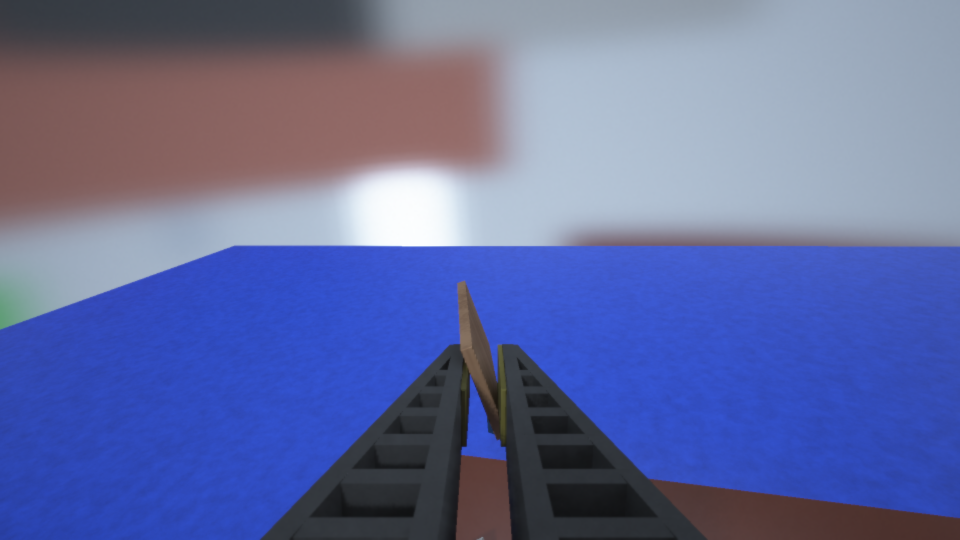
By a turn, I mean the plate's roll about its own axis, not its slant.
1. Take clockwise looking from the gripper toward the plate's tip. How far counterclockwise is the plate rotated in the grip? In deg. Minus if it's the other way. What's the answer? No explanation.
20

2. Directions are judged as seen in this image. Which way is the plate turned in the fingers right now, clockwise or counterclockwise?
Counterclockwise
